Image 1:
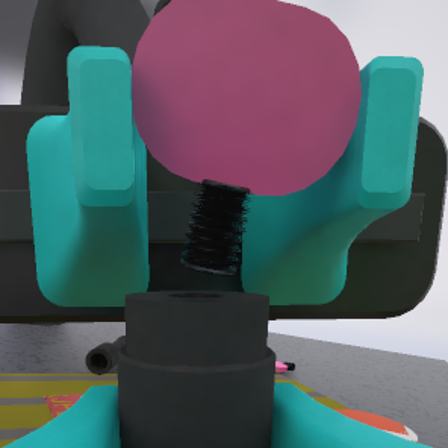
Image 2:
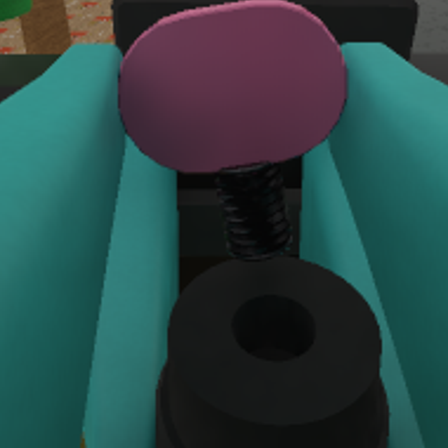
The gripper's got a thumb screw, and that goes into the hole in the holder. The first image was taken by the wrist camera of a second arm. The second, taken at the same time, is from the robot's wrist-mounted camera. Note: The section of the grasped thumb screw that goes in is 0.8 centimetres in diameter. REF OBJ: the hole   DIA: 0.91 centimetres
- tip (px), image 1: [207, 268]
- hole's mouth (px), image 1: [196, 295]
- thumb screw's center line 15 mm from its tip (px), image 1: [233, 146]
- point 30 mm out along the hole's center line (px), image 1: [199, 77]
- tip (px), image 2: [260, 244]
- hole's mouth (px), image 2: [273, 326]
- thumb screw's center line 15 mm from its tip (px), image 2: [238, 121]
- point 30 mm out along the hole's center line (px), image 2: [283, 65]
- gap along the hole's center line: 4 mm
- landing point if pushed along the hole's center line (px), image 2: [259, 275]
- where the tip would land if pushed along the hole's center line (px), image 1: [207, 299]
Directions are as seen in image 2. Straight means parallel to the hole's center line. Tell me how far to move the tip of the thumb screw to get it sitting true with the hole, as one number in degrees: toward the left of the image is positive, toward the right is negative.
11.3°
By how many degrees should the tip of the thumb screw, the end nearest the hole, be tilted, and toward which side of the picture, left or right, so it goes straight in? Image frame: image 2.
11.3° to the left
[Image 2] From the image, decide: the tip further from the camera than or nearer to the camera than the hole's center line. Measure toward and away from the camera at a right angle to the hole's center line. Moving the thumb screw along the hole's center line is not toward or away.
further
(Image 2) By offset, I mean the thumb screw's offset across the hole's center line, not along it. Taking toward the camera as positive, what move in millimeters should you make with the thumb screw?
8 mm
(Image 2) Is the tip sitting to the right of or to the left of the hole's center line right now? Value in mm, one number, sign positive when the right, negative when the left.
-2
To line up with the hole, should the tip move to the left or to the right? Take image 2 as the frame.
right
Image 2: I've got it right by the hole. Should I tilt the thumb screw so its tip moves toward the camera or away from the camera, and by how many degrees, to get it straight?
Tip away from the camera, 10.0°
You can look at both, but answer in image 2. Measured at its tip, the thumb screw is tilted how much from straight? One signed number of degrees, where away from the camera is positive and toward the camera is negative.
-10.0°
